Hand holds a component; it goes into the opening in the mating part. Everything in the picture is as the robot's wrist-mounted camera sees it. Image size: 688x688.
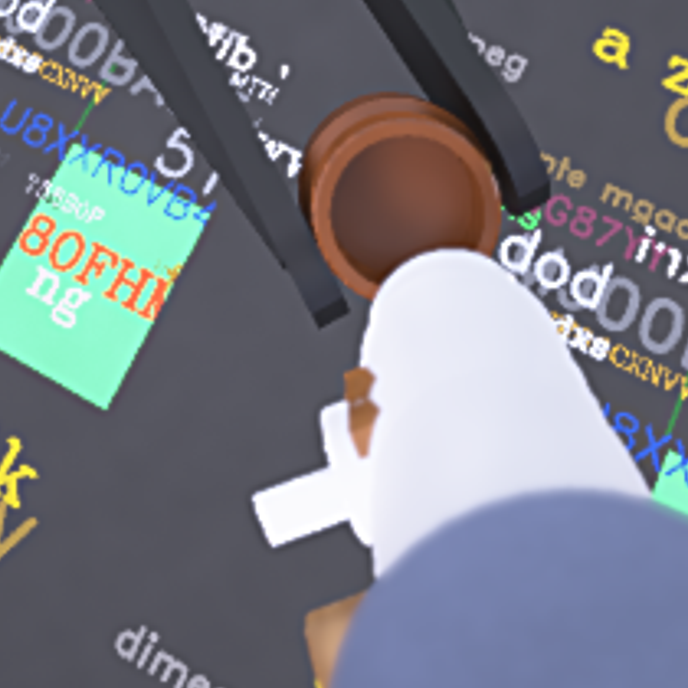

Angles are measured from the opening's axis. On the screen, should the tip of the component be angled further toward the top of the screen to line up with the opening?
No
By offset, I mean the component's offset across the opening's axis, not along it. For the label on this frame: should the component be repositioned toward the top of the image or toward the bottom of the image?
Top
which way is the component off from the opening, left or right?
right
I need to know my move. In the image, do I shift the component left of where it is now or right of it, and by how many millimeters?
Left of it, 3 mm
